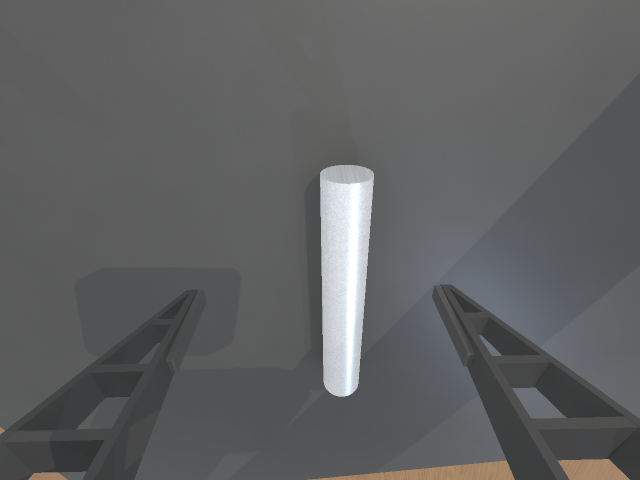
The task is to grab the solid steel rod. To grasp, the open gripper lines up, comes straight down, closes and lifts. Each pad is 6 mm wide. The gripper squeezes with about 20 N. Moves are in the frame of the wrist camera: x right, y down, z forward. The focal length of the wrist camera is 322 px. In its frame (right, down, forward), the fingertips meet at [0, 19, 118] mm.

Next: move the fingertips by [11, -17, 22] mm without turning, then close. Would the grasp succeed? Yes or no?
No

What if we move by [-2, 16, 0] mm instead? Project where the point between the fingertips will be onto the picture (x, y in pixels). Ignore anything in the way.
[314, 336]
